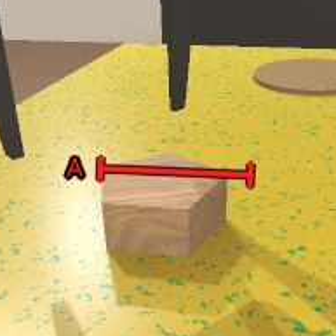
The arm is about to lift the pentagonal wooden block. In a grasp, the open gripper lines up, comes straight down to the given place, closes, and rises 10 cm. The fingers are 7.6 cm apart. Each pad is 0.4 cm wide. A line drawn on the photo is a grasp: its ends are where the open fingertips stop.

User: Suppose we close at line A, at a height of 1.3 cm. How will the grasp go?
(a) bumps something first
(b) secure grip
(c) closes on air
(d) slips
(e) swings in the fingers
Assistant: d
